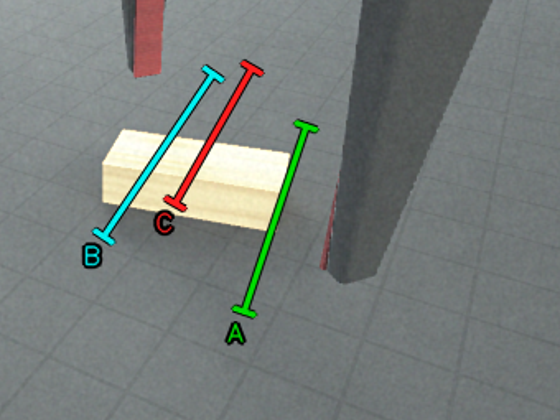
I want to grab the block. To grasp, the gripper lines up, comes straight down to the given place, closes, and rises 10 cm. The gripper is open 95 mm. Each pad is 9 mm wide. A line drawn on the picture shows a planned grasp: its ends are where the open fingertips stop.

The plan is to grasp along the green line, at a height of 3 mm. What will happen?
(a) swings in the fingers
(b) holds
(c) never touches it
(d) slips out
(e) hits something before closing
b
